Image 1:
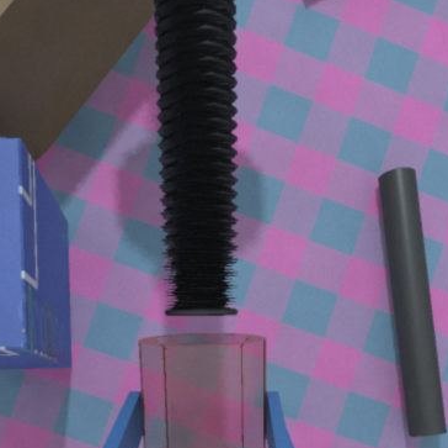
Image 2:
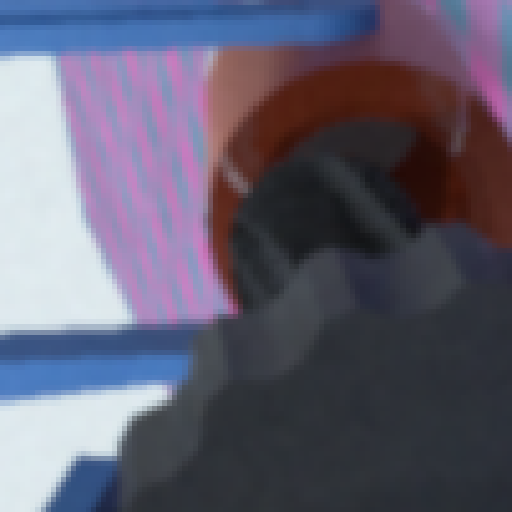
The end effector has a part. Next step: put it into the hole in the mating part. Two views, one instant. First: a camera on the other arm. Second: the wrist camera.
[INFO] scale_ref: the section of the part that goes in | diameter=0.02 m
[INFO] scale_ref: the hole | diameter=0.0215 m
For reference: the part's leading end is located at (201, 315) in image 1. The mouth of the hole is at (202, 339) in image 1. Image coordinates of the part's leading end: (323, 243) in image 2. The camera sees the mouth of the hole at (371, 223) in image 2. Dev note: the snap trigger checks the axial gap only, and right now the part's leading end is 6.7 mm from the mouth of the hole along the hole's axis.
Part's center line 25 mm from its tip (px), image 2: (348, 305)
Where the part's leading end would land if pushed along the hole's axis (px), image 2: (320, 228)
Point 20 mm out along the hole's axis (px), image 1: (200, 262)
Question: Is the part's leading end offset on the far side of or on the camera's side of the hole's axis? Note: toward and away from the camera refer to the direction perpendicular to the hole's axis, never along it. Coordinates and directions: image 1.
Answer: Camera's side
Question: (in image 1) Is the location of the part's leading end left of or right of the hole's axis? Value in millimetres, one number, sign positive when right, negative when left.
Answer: -0.2
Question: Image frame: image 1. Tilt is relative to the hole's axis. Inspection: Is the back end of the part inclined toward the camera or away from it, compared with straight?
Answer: The back end is inclined 2.5° away from the camera.
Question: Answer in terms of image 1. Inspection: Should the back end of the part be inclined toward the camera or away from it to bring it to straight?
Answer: The back end should be inclined 2.5° toward the camera.
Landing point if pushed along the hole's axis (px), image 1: (202, 341)
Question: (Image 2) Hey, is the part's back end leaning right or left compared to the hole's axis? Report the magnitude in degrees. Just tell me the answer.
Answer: 2.5 degrees right
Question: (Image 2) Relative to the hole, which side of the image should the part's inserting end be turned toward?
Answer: Right
